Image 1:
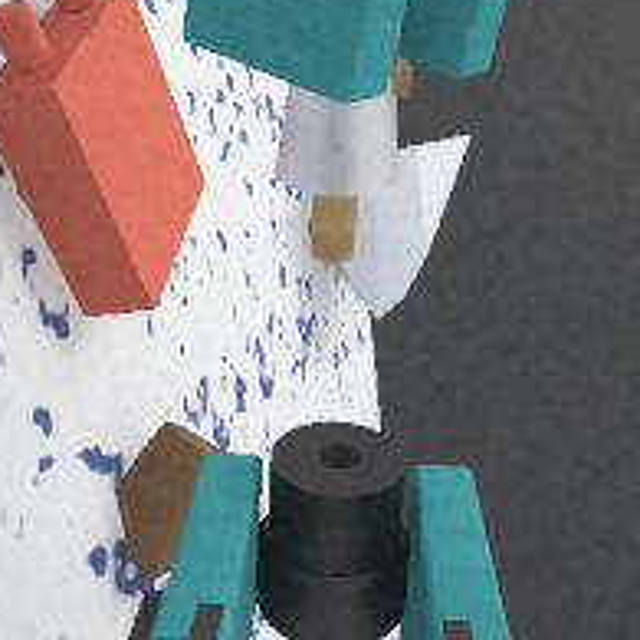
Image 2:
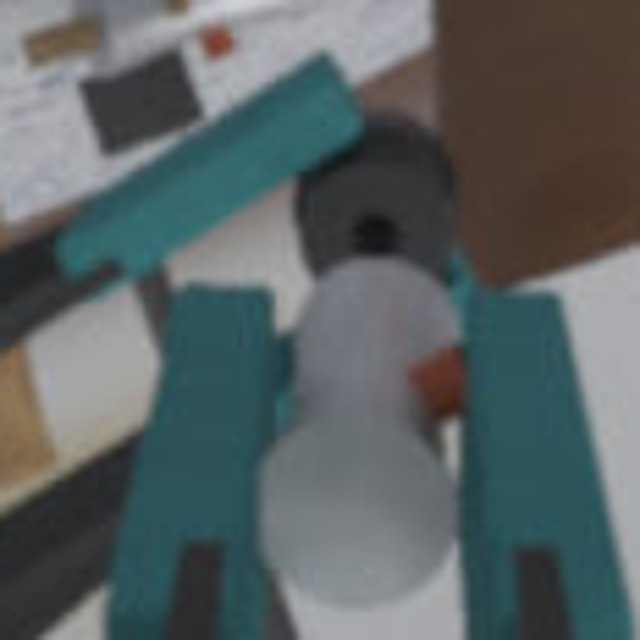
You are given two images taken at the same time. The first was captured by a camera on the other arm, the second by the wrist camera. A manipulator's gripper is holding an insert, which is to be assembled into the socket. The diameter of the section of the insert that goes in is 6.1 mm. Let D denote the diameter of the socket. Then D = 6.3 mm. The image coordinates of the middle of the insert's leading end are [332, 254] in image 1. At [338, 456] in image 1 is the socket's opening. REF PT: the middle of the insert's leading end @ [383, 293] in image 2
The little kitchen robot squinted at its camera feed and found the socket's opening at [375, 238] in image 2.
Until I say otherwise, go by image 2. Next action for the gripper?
Tilt the insert's rear end 3 degrees right and 3 degrees towards the camera, pivoting on its tip. Move the insert 1.0 mm left and 3.2 mm away from the camera. Then slide it straight in.
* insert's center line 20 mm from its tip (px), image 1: [340, 108]
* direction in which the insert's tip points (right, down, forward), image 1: [-0.04, 0.93, 0.37]
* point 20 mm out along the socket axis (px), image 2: [374, 293]
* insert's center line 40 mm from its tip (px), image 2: [358, 484]
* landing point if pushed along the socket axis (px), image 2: [383, 212]
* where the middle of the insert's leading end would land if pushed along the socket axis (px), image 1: [322, 445]
